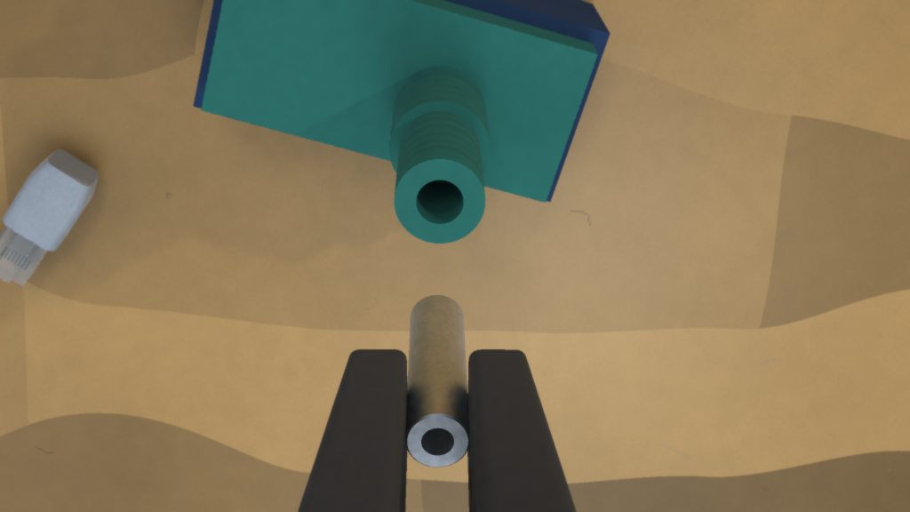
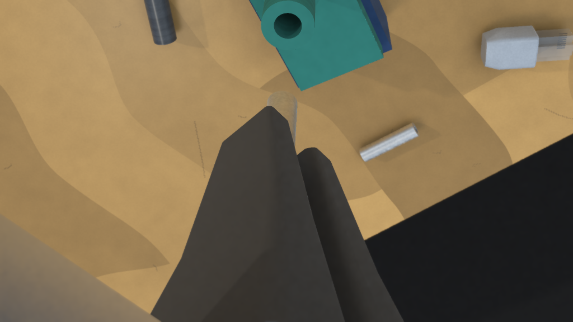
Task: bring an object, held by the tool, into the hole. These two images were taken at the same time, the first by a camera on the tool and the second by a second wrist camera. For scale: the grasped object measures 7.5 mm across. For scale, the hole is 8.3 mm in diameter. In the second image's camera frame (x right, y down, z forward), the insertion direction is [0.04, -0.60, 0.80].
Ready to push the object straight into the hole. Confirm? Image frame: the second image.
Yes. It's lined up and straight, so guide it straight in.
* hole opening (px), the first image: [439, 202]
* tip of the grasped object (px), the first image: [437, 318]
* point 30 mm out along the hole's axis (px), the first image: [439, 278]
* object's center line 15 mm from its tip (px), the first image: [437, 375]
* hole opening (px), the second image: [287, 26]
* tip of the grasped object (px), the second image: [282, 103]
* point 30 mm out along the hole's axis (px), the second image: [283, 77]
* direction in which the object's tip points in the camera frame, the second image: [0.04, -0.60, 0.80]
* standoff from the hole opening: 42.3 mm
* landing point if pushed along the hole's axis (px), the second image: [288, 26]
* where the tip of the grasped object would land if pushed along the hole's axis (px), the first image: [437, 202]
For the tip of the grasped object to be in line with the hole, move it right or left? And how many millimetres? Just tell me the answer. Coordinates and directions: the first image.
0.4 mm right
